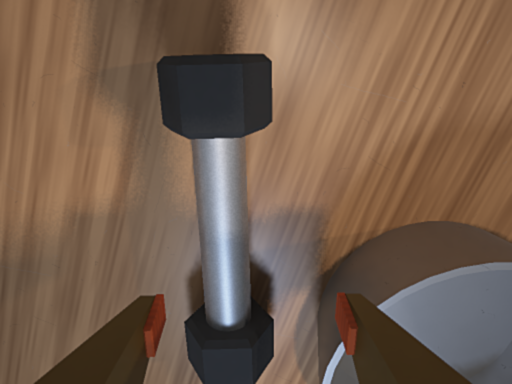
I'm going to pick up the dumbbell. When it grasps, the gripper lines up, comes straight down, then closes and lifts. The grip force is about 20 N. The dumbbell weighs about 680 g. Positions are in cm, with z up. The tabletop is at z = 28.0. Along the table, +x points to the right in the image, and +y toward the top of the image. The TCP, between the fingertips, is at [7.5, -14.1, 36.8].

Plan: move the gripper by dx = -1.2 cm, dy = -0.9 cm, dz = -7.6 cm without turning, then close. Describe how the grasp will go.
It's held firmly, and lifts cleanly.

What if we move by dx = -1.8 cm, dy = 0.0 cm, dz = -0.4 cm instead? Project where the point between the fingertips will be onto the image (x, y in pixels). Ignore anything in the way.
[195, 297]

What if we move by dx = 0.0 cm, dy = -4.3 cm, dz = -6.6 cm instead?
[250, 294]

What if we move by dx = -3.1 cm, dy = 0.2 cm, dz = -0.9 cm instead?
[158, 282]

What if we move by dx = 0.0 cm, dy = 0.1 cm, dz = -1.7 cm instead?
[250, 272]

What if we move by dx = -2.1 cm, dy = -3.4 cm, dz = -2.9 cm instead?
[199, 329]

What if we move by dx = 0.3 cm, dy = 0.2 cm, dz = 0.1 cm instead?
[258, 303]
